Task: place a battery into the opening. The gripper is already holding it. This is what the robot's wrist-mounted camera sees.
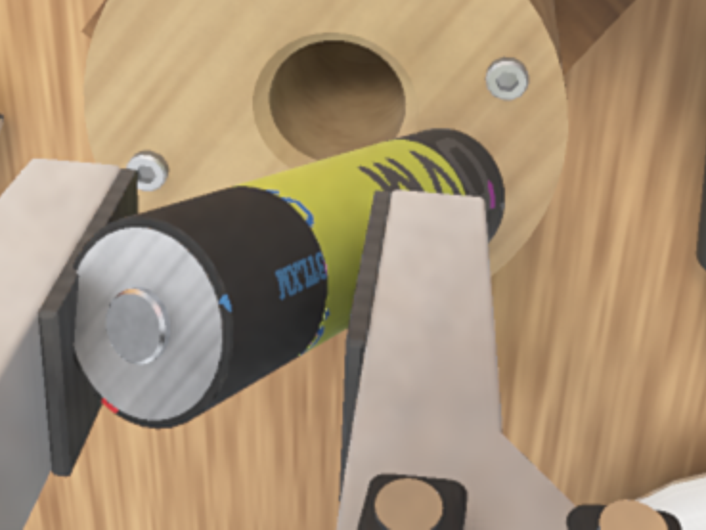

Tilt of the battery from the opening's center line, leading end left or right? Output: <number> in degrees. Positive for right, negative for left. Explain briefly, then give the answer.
Leading end at (445, 193)
50 mm back along its center line: (241, 280)
If it were straight, that would be at (422, 462)
The difference has a component of 211.9 px left
At about 10.19 px/mm, that's 211.9 / 10.19 = 20.8 mm
Its back end leans asin(20.8 / 50) = 25° that way, so its leading end points right
=> 25

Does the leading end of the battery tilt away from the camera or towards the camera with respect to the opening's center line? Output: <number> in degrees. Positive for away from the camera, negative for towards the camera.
16

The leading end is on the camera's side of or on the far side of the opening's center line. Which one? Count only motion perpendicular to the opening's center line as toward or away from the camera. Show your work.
Leading end at (445, 193), opening at (335, 109)
Gap along the axis ≈ 8.2 mm
Pushed straight in, it lands at (447, 163)
Its miss has a component of 33.0 px away from the camera
Scale that way ≈ 6.11 px/mm
Offset = 33.0 / 6.11 = 5.4 mm
=> far side

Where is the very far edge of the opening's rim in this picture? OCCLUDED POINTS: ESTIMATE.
(325, 169)

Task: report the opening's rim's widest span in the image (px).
139 px

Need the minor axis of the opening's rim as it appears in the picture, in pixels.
123 px

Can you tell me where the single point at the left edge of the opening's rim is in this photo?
(266, 97)

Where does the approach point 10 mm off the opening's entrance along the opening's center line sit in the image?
(325, 142)
